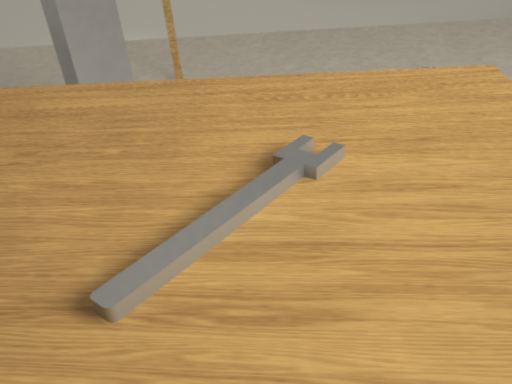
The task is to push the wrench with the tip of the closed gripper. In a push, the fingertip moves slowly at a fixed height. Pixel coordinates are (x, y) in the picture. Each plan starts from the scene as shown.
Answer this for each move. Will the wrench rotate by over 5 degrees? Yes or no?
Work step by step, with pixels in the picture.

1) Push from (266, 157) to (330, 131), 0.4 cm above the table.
Center of mass: (246, 202)
Looking along the push, its line passes 5.8 cm left of the center of mass.
The fingertip meets that side 73° from head-on, so it slides along it, and the force ends up near the center of mass.
Answer: No

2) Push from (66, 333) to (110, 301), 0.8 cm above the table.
Center of mass: (246, 202)
Looking along the push, its line passes 0.1 cm right of the center of mass.
That leaves almost no lever to turn it.
Answer: No

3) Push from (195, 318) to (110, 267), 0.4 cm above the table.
Center of mass: (246, 202)
Looking along the push, its line passes 11.4 cm left of the center of mass.
Pushing on the left turns it clockwise.
Answer: Yes

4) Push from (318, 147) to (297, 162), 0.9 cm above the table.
Center of mass: (246, 202)
The line of the push goes through the center of mass.
That leaves almost no lever to turn it.
Answer: No
